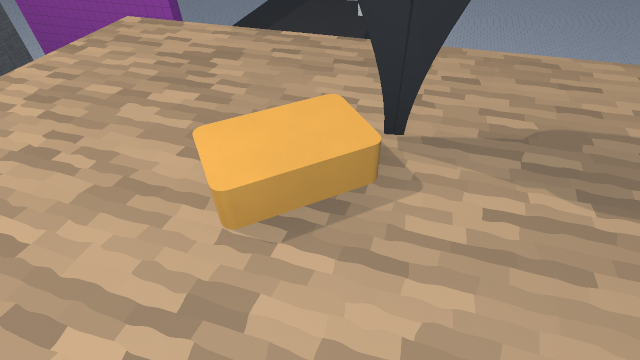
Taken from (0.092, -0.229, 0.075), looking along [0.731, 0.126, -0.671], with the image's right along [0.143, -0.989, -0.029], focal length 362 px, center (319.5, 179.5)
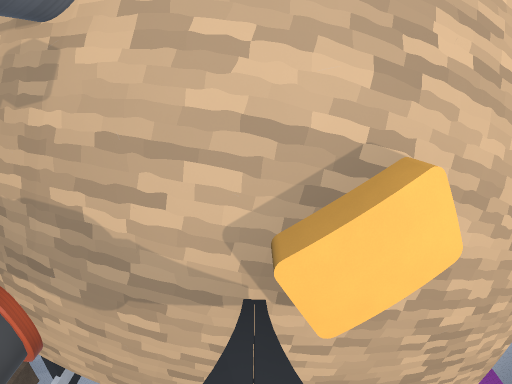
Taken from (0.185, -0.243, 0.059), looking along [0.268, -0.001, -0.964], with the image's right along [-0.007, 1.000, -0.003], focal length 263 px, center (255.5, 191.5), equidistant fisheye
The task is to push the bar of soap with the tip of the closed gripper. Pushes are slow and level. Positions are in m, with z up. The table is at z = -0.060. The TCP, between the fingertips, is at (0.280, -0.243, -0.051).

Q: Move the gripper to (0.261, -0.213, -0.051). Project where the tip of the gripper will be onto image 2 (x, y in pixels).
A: (313, 278)

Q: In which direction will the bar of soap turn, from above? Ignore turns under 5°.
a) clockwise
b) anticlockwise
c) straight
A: c
